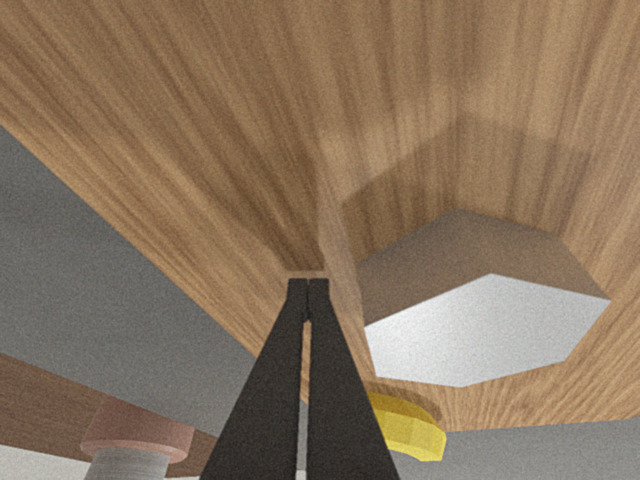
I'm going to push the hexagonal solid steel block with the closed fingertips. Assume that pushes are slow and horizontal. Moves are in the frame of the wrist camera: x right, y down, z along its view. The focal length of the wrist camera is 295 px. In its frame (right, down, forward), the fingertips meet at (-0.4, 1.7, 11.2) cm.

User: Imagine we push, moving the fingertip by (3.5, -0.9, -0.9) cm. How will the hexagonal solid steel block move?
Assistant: It slides, and turns clockwise by about 25° (seen from above).

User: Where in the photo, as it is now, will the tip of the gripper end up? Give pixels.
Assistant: (407, 262)

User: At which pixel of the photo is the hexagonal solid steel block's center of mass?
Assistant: (458, 311)

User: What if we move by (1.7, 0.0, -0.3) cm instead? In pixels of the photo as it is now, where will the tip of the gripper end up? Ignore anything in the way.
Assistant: (354, 284)
